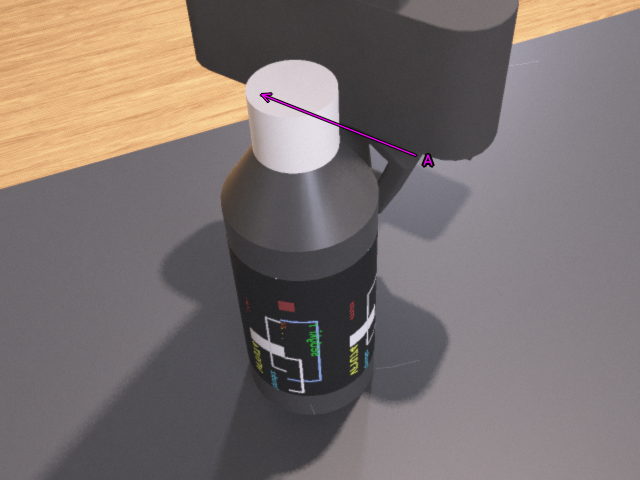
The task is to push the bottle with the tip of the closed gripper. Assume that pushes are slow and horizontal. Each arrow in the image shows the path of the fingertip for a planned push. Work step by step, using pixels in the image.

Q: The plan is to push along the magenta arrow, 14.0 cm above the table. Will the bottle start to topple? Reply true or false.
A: Center of mass: [305, 269]
Path: [415, 155] to [262, 94]
The push is 14.0 cm up, and the edge of the base is 2.7 cm past the center of mass.
Tipping takes table friction over about 0.2, and most tables have more.
Answer: true
